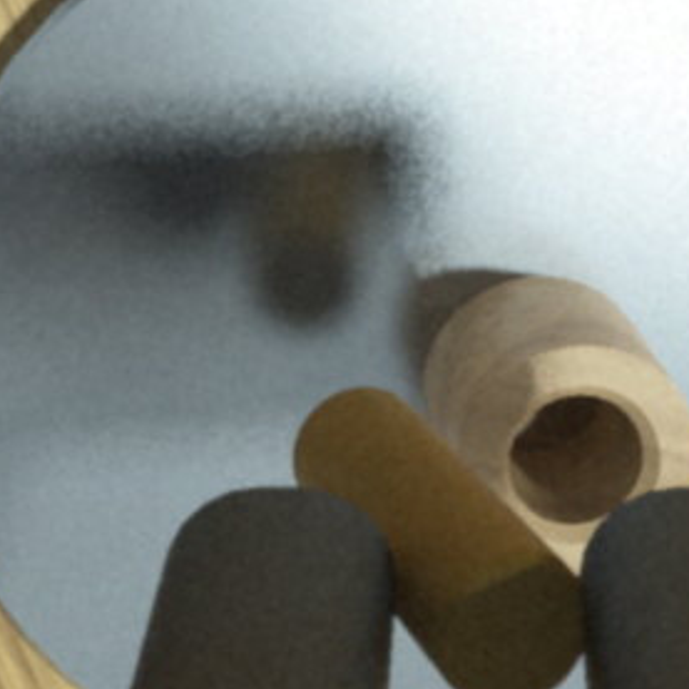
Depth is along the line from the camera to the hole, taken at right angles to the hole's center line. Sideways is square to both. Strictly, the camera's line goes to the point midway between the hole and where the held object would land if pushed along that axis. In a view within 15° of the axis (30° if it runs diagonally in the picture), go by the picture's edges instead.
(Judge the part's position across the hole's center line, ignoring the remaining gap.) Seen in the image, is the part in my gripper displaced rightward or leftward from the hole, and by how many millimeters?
Leftward, 13 mm
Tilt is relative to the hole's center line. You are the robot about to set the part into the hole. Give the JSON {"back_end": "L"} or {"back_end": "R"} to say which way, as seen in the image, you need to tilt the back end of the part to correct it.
{"back_end": "L"}
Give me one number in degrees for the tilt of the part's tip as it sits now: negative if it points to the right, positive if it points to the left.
+9°
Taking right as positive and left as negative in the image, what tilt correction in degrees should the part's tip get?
9°
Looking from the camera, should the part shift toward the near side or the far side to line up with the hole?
Far side
